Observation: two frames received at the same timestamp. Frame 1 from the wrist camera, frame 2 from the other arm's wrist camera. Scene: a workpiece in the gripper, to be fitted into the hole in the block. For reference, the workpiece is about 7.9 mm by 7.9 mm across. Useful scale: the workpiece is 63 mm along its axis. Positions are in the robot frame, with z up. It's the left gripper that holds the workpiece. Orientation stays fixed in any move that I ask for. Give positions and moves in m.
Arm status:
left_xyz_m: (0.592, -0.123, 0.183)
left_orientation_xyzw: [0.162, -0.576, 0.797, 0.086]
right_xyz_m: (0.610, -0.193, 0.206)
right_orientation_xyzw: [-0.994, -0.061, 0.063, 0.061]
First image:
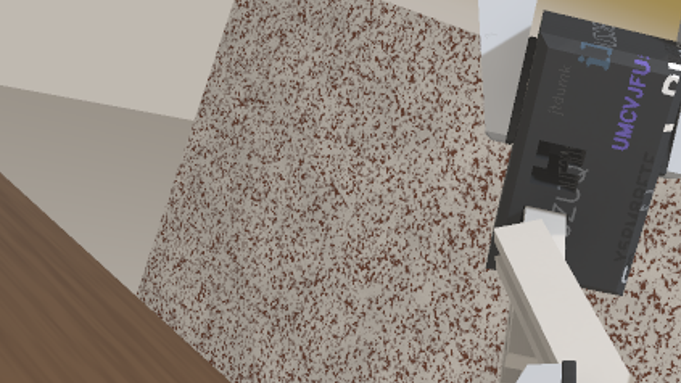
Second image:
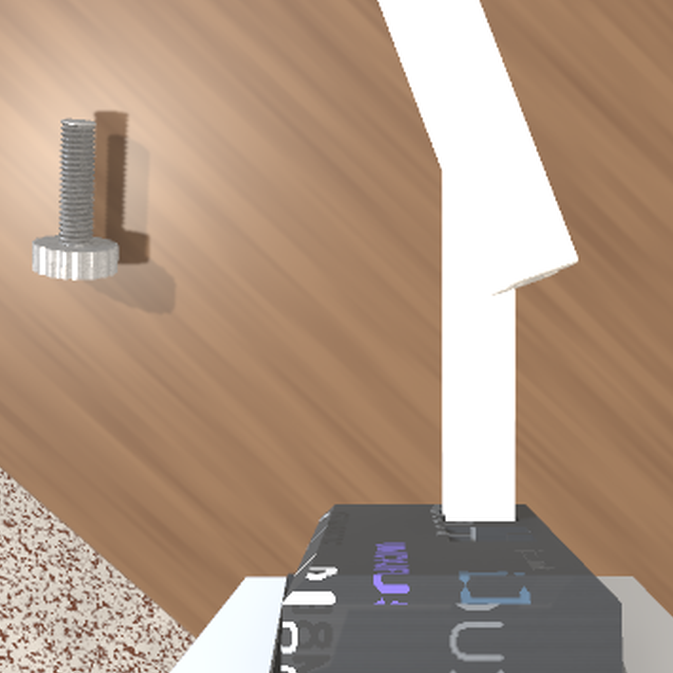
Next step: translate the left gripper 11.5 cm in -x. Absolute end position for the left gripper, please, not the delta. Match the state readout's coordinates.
(0.477, -0.123, 0.183)
